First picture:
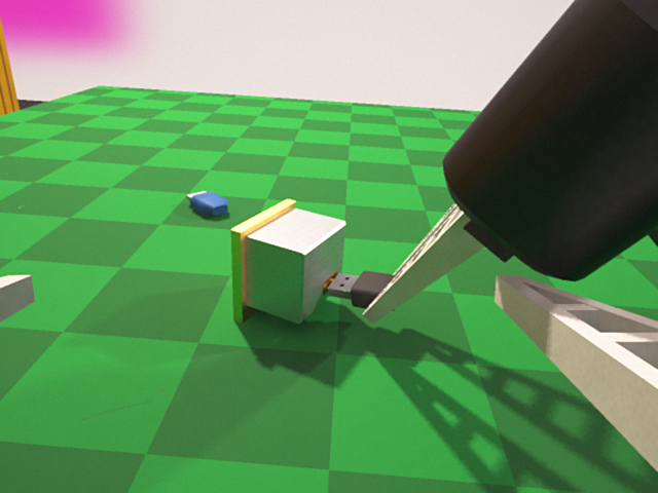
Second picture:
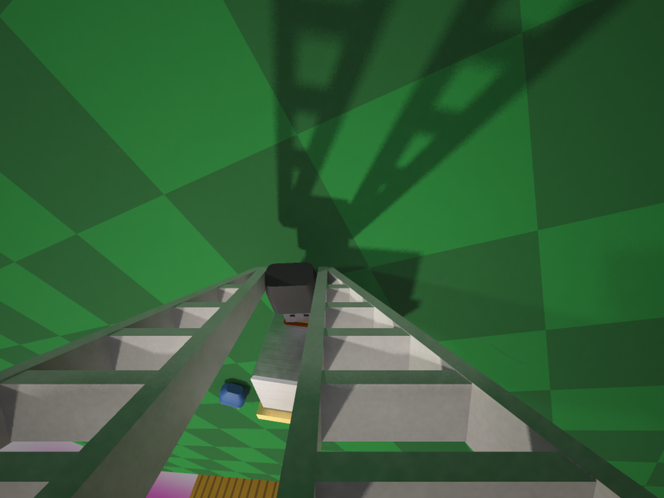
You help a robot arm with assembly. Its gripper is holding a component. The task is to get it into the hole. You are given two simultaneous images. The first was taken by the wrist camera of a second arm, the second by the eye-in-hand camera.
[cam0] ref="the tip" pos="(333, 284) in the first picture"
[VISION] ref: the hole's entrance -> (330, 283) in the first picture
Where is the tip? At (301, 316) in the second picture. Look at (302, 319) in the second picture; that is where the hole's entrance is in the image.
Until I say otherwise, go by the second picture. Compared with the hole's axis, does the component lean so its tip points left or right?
right
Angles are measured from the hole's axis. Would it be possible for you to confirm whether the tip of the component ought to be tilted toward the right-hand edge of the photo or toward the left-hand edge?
It ought to be tilted toward the left-hand edge.
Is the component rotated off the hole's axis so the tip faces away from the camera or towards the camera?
away
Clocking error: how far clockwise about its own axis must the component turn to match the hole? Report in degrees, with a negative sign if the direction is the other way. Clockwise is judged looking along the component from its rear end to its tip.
+8.8
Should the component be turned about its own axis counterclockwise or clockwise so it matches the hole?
clockwise
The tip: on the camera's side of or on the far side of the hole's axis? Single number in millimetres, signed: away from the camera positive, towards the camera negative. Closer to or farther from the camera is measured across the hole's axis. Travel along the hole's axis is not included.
0
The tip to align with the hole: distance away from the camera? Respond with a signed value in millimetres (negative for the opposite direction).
0
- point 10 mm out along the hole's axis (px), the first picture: (350, 289)
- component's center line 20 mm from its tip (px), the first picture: (375, 290)
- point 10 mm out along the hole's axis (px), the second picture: (299, 303)
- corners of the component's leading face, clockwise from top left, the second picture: (287, 312), (316, 311), (316, 321), (286, 322)
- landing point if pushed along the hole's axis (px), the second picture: (302, 319)
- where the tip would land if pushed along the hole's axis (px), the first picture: (330, 283)
